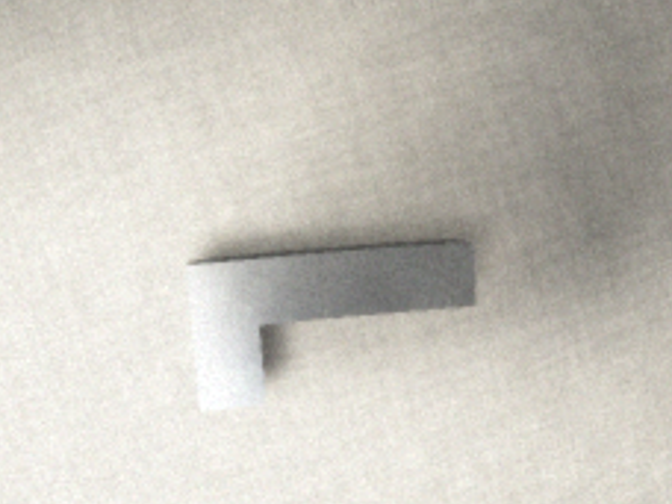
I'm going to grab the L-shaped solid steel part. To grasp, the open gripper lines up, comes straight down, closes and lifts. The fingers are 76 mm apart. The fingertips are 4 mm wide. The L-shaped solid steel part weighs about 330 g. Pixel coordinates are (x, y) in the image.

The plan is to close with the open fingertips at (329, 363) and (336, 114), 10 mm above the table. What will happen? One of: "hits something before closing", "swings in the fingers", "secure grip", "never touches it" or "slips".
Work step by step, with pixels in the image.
Way in: clear.
The fingers overlap it by 11 mm from their tips.
Width at the pads: 20 mm
Once gripped, the pads press on it about 15° from head-on.
Weight: about 330 g
Center of mass: (308, 298), 9 mm horizontally from the middle of where it's gripped
The pads can hold that.
Answer: secure grip
